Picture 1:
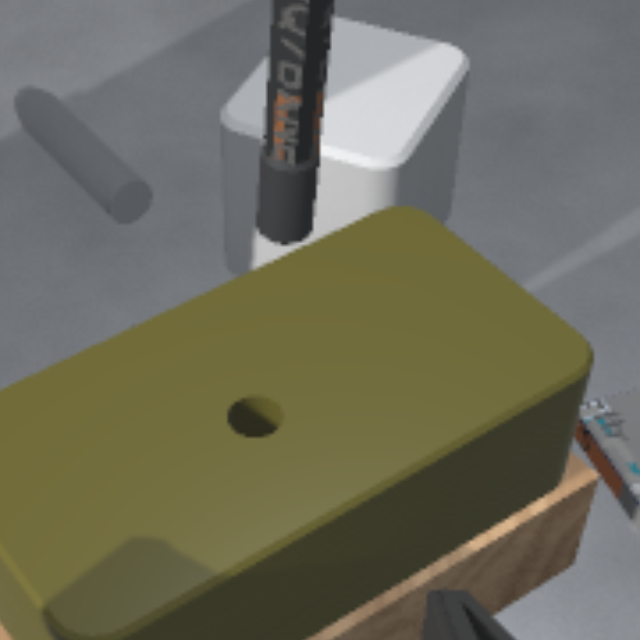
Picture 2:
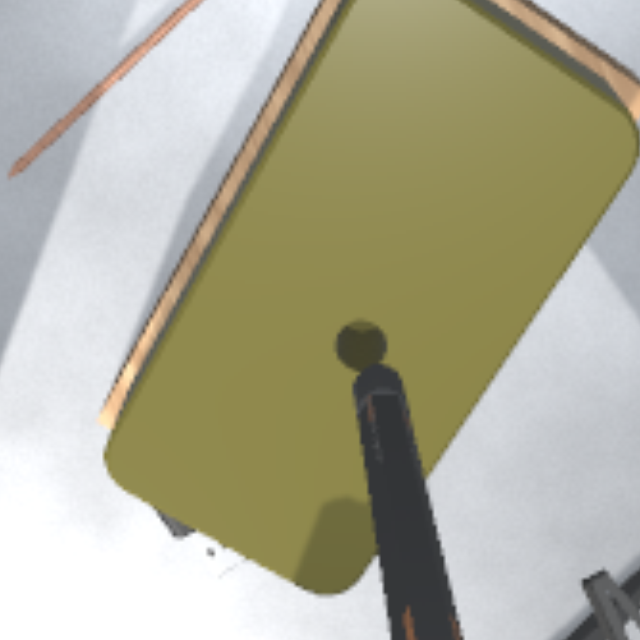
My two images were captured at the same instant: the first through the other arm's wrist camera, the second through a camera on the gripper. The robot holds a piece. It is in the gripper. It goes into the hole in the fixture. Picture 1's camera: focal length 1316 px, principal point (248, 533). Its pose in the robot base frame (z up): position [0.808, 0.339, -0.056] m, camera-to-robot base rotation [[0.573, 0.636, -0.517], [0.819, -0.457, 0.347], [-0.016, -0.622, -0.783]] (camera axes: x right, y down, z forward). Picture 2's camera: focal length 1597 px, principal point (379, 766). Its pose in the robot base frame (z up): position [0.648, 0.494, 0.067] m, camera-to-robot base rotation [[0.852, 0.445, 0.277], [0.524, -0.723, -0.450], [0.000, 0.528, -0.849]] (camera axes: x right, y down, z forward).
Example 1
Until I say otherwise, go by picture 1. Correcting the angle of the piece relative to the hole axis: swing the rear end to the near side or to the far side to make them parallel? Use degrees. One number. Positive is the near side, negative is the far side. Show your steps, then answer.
If it were straight, the piece would be seen about 51° from end-on
It's seen about 51° from end-on
Its rear end leans 51 - 51 = 0°
Answer: 0
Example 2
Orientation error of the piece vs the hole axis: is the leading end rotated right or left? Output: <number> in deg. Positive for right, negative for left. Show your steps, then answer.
Leading end at (283, 230)
20 mm back along its center line: (294, 105)
If it were straight, that would be at (284, 104)
The difference has a component of 9.8 px right
At about 7.9 px/mm, that's 9.8 / 7.9 = 1.2 mm
Its rear end leans asin(1.2 / 20) = 3° that way, so its leading end points left
Answer: -3
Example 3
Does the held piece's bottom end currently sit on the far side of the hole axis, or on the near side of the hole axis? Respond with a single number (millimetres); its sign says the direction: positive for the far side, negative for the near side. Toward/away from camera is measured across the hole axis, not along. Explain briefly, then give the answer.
Picture 1: leading end at (283, 230), hole at (255, 416)
Picture 2: leading end at (377, 387), hole at (361, 346)
Let g be the gap along the axis, d the offset away from picture 1's camera, and s the offset to the right in picture 1
s ≈ 4.3 mm
In picture 1 it looks 25.5 mm out along the axis: 0.69 g + 0.72 d - 0.01 s = 25.5
In picture 2 it looks 6.0 mm out along the axis: 0.3 g - 0.86 d - 0.41 s = 6.0
Solving: g = 34.0 mm, d = 2.8 mm
Answer: 2.8
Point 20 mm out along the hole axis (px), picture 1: (253, 321)
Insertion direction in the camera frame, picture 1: [0.02, 0.62, 0.78]
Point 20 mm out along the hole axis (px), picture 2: (359, 383)
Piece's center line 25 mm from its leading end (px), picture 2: (388, 443)
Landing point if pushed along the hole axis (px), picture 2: (378, 322)
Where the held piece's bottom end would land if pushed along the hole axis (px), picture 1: (282, 404)
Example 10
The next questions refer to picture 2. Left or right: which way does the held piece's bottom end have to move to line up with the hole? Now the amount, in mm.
2.8 mm left
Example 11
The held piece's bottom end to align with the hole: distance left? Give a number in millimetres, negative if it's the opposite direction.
2.8
